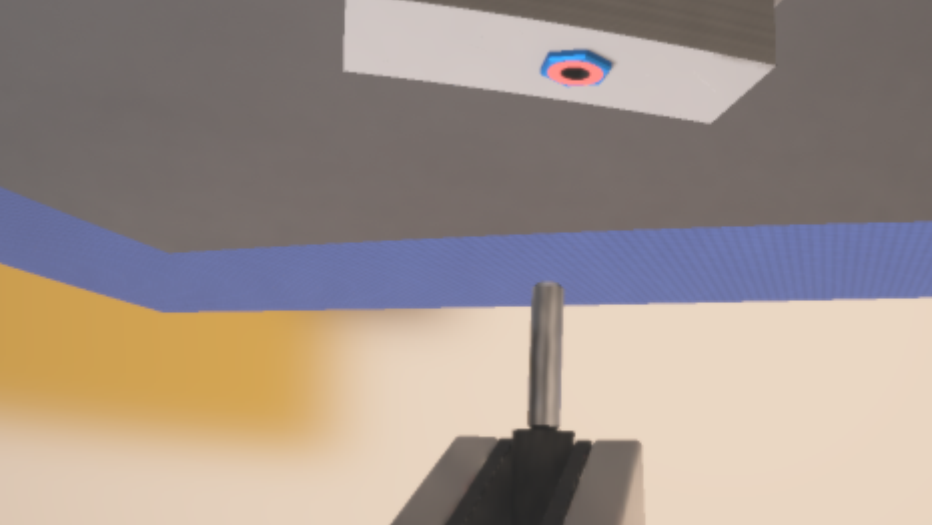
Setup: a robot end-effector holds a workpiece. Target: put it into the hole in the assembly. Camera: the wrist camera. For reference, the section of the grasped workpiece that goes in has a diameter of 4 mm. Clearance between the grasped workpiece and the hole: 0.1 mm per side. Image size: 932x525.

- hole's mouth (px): x=575, y=73
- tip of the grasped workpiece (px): x=548, y=283
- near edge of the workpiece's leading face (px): x=548, y=281
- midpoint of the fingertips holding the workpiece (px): x=550, y=497
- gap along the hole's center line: 30.3 mm
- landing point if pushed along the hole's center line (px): x=562, y=61
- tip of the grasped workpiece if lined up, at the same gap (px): x=563, y=290
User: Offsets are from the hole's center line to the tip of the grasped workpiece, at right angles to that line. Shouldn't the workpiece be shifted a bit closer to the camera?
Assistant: No
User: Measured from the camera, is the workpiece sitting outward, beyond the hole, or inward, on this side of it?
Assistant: Inward
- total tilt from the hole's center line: 0.0 degrees
